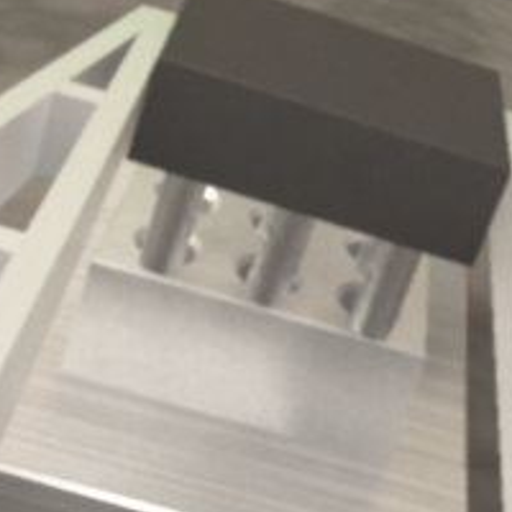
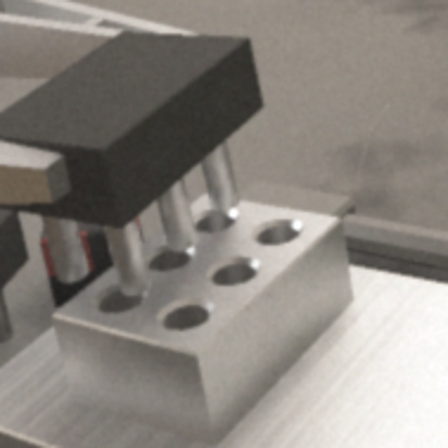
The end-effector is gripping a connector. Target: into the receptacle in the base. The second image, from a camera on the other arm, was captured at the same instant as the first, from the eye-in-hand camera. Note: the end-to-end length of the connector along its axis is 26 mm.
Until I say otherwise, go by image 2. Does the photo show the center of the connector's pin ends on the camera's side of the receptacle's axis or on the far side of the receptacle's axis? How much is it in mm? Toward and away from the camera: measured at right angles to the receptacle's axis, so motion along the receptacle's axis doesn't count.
Far side, 6 mm
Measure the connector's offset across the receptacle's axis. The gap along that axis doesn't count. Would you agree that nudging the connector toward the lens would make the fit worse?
No
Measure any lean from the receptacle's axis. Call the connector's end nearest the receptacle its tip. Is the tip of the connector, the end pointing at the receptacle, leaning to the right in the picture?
Yes
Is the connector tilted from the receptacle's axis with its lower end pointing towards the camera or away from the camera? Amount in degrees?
Away, 1 degree
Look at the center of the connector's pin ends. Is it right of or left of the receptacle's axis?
Left
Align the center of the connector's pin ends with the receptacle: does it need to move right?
Yes
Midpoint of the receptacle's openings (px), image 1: (275, 247)
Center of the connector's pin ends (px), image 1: (271, 266)
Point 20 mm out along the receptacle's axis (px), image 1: (322, 99)
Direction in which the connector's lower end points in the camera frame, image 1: [-0.33, 0.90, 0.29]
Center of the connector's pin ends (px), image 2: (151, 237)
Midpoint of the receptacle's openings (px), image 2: (200, 263)
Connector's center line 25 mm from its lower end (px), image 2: (114, 89)
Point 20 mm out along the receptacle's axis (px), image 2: (177, 142)
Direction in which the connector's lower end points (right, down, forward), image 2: [0.21, 0.92, 0.34]
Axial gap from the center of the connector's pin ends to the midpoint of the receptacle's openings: 3 mm
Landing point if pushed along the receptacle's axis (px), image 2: (154, 253)
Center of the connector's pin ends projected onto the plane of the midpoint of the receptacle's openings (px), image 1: (264, 286)
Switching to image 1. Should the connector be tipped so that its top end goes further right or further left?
left
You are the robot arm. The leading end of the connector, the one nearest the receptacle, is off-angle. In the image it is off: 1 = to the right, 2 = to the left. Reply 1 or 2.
2
